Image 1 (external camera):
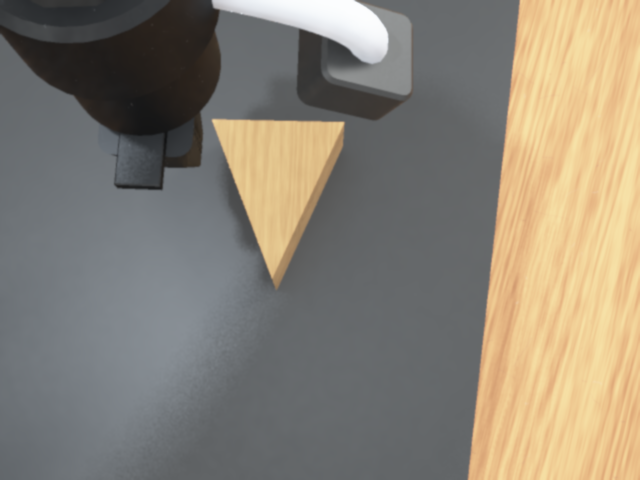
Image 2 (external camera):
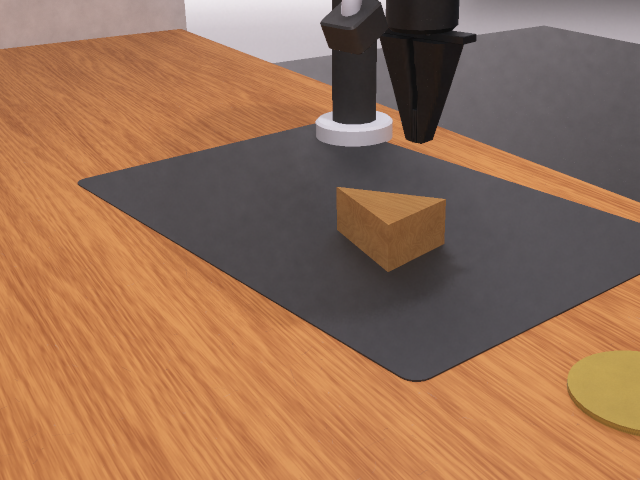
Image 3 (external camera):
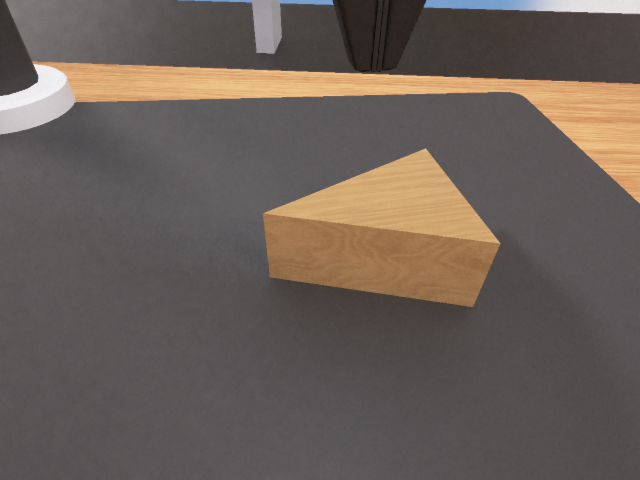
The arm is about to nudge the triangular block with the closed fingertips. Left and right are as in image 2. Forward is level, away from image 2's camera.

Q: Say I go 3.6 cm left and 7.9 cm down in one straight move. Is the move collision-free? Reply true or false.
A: false
